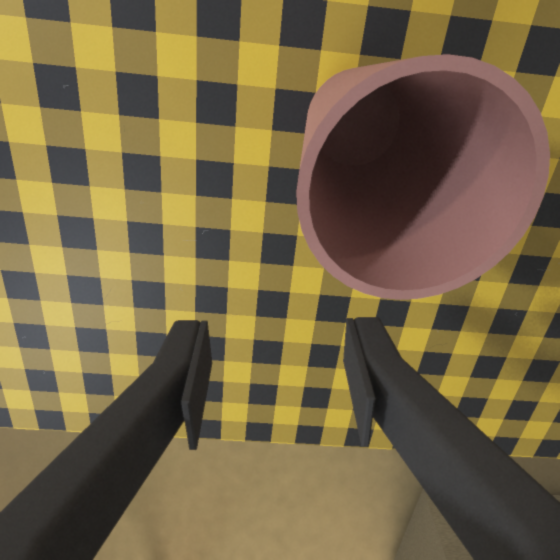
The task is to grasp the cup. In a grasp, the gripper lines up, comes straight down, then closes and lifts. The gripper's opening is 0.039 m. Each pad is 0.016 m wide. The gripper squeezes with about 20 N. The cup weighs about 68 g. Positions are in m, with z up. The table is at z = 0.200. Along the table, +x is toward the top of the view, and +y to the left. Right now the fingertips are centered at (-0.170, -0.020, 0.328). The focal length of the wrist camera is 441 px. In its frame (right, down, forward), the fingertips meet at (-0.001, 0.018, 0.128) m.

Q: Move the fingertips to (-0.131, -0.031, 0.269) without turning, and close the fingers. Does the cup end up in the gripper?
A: Yes

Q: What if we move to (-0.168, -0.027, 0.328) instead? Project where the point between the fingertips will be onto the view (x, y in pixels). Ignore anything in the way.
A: (303, 333)

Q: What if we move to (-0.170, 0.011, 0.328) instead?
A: (170, 341)
